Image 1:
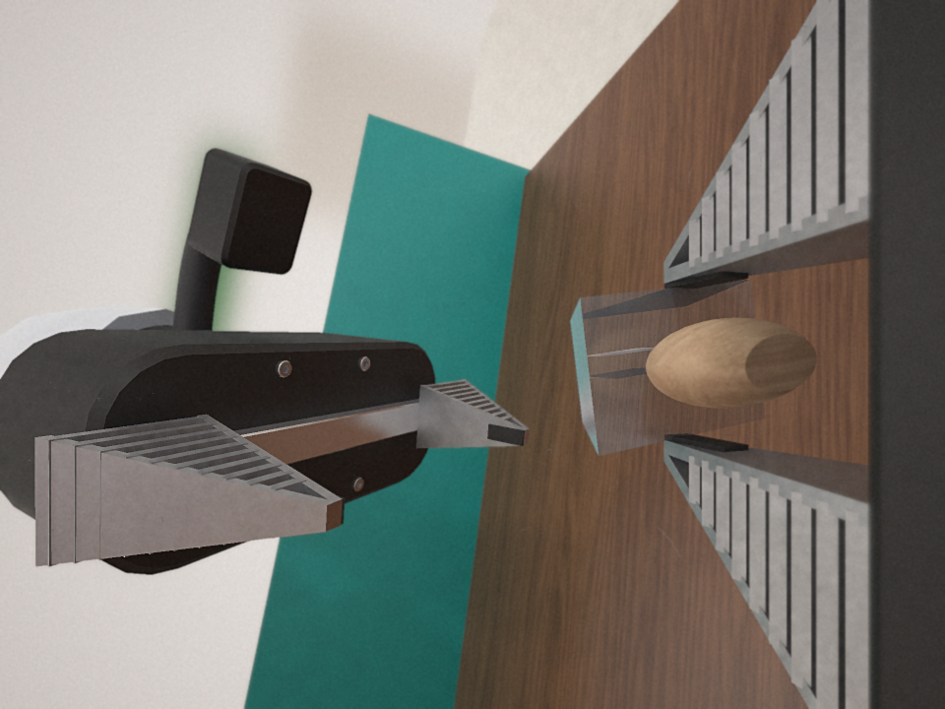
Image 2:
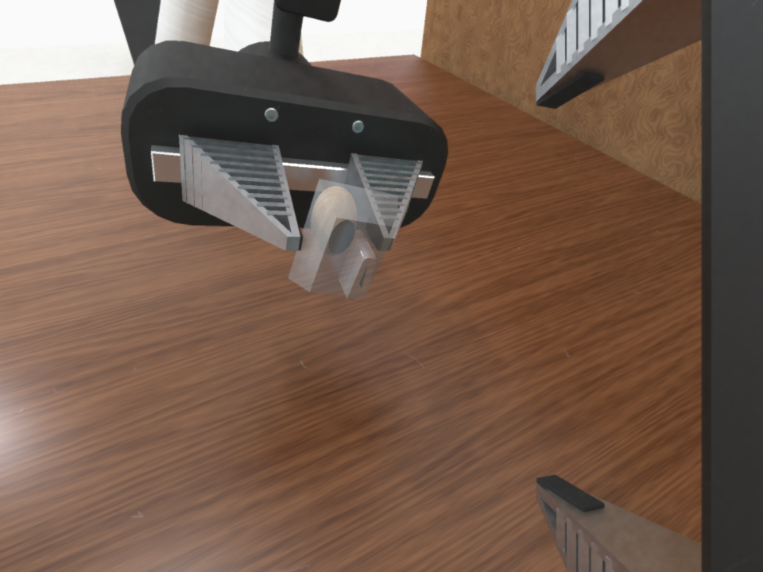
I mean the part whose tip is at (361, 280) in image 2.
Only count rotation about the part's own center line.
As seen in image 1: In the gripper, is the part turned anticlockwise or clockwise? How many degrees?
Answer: 8° anticlockwise
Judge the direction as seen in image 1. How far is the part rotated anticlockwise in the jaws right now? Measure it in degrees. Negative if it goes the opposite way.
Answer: 8
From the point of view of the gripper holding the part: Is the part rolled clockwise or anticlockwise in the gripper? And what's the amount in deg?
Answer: 8° anticlockwise
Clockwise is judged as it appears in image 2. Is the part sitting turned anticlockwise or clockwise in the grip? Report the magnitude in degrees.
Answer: 8° clockwise
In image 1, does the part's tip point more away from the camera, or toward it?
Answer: away
